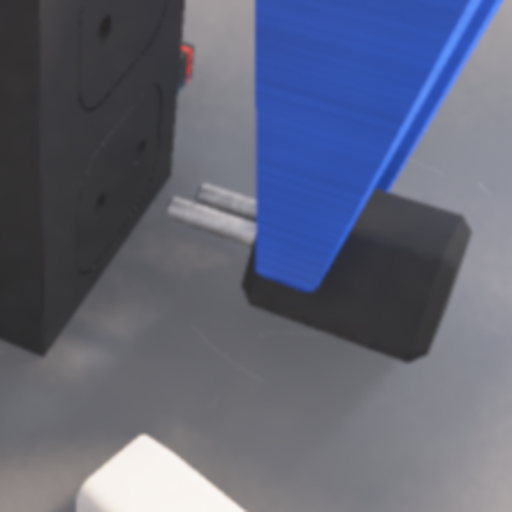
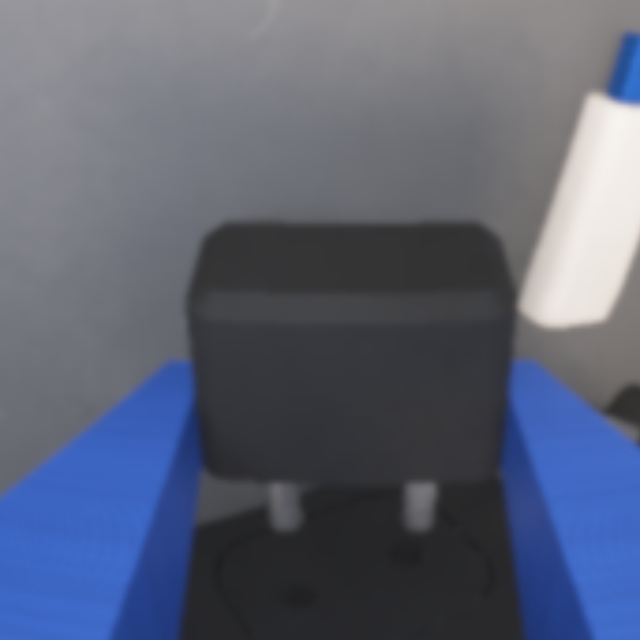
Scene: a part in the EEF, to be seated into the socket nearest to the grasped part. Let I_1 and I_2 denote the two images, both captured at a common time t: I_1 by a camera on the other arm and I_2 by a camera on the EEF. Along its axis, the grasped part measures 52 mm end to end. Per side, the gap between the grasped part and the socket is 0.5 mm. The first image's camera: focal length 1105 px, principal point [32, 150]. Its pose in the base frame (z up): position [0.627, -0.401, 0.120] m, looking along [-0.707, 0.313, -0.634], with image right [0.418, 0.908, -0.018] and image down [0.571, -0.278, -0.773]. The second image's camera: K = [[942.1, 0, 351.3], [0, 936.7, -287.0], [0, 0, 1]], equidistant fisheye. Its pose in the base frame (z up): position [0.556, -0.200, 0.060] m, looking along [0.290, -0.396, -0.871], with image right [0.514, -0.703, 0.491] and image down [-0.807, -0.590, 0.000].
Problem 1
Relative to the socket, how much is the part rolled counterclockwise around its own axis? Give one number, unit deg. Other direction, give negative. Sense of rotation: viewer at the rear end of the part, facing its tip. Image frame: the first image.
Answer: -29
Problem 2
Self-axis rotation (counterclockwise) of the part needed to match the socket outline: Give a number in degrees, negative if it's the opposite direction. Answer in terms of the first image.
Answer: 29
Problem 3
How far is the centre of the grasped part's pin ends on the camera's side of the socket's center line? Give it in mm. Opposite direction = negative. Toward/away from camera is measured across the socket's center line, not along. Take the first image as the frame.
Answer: -0.3
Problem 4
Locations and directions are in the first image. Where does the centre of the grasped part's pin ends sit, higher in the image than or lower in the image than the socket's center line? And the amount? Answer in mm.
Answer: higher, 0.1 mm
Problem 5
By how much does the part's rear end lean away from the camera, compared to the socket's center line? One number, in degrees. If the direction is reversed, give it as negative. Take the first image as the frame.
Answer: 0
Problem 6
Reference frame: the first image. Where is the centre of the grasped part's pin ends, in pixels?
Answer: [184, 199]
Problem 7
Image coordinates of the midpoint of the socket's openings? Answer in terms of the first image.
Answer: [120, 178]
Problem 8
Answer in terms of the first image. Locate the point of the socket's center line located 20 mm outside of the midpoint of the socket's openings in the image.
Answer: [213, 209]
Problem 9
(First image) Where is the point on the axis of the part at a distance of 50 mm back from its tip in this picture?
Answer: [442, 286]
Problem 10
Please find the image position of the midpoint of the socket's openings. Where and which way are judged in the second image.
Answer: [353, 575]
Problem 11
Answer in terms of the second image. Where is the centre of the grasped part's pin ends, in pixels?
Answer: [351, 523]
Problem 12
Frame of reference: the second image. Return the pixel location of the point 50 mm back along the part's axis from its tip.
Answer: [351, 267]
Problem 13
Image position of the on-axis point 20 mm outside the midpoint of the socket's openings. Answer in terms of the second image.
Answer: [354, 498]
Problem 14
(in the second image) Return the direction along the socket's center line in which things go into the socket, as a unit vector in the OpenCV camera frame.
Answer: [0.00, 1.00, 0.00]
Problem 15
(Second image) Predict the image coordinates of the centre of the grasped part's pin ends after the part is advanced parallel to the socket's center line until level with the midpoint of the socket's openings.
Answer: [351, 575]
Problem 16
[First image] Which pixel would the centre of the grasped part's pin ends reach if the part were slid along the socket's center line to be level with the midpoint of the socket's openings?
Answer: [121, 177]
